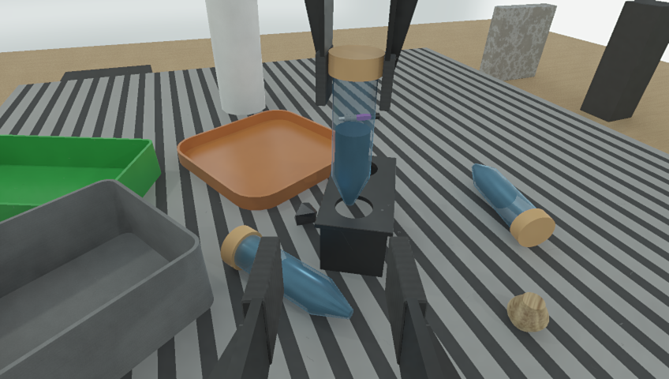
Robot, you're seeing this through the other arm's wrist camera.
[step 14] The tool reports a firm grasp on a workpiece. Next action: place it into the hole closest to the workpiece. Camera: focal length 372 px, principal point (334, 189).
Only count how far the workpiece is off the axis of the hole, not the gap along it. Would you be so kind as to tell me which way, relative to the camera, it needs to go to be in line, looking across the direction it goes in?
Away from the camera
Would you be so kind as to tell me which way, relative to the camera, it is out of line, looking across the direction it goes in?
Toward the camera
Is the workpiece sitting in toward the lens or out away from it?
in
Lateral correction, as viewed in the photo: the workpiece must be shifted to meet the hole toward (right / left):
Right
